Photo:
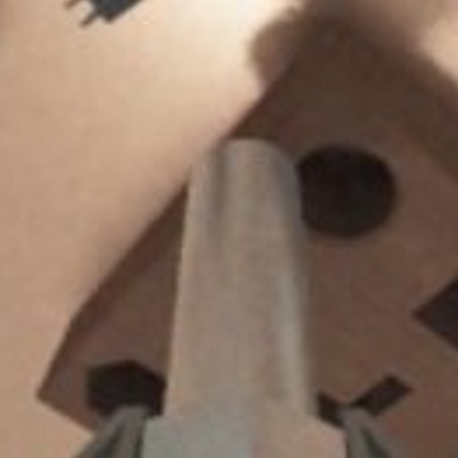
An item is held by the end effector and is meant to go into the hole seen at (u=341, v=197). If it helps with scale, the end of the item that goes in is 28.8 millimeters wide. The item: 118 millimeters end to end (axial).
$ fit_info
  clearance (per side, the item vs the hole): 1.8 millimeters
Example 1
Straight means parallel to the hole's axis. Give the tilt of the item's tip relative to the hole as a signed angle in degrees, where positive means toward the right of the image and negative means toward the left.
-9°
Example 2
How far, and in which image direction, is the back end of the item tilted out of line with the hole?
9° to the right
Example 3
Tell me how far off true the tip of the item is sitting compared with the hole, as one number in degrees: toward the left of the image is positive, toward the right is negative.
9°
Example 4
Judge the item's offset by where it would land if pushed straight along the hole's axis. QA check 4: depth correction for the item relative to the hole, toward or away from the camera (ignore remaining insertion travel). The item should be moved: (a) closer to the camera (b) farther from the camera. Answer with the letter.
b
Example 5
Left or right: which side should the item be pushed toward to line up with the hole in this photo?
right
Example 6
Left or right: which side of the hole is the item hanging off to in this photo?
left
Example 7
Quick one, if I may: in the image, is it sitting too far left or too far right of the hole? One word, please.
left
